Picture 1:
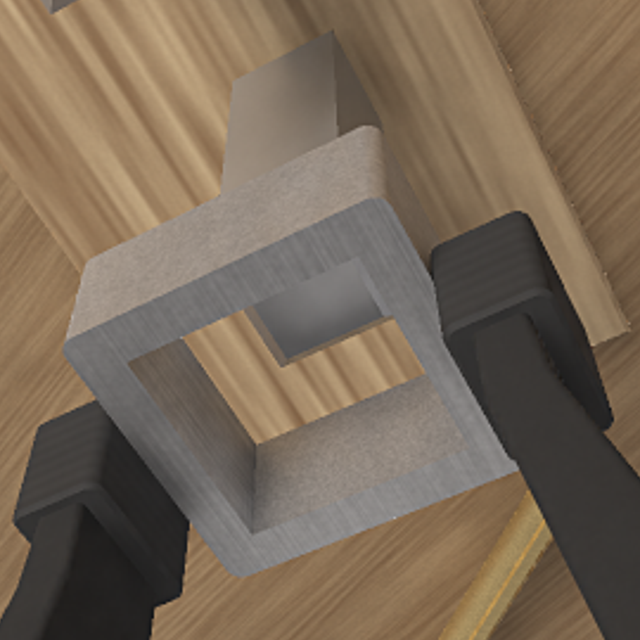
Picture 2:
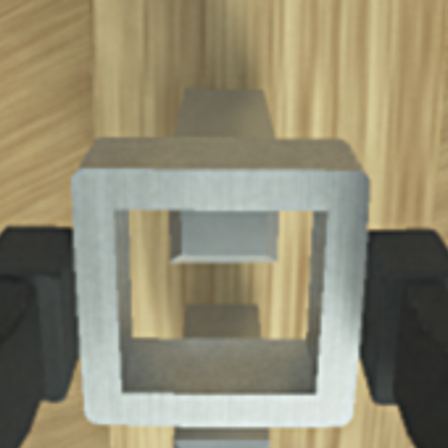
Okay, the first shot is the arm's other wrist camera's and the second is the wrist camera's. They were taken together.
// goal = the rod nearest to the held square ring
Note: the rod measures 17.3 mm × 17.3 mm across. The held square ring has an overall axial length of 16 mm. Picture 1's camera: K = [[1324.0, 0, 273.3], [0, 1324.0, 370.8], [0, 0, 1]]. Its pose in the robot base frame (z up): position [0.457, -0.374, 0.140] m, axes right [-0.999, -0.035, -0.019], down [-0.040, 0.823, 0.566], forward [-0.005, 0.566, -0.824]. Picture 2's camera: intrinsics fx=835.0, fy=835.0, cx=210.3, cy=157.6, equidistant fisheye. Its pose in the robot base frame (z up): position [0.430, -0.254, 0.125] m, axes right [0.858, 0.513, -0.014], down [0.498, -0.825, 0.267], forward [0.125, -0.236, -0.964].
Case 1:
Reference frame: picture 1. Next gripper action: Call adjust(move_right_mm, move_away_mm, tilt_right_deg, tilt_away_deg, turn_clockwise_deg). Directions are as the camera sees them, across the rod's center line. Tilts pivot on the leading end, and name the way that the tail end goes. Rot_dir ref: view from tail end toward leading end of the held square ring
adjust(1.0, 3.0, 0, 0, 0)
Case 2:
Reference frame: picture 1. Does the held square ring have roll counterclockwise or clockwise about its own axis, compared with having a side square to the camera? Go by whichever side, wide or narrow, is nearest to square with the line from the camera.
Counterclockwise
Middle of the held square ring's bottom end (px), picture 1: (301, 321)
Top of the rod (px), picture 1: (309, 297)
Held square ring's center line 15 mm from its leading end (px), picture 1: (301, 399)
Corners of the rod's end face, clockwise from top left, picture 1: (234, 277), (333, 230), (384, 316), (287, 359)
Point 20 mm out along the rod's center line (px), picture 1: (310, 393)
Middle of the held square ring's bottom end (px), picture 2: (220, 259)
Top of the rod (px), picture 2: (224, 215)
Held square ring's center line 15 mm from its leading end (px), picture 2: (219, 303)
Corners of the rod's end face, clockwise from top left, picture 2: (180, 173), (268, 174), (266, 255), (181, 254)
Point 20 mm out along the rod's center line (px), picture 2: (224, 265)
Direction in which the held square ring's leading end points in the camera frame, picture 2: [0.01, -0.26, 0.96]
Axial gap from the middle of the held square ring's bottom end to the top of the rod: 10.2 mm
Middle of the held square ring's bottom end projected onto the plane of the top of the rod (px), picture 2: (220, 234)
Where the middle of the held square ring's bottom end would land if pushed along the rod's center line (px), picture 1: (301, 275)
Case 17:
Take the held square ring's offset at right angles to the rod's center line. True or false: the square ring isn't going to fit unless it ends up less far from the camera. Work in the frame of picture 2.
True
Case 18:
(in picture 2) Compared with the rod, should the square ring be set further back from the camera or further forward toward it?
Further forward
